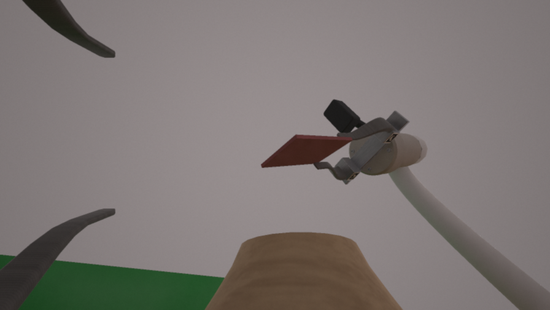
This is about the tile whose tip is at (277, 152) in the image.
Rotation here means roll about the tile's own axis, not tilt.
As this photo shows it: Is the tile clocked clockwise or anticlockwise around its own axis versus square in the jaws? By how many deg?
clockwise, 16°

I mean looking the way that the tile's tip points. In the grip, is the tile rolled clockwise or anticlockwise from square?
anticlockwise

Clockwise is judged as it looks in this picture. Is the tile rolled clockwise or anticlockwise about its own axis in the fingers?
clockwise

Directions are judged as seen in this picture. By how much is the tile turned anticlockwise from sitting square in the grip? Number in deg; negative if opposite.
-16

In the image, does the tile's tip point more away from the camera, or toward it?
toward
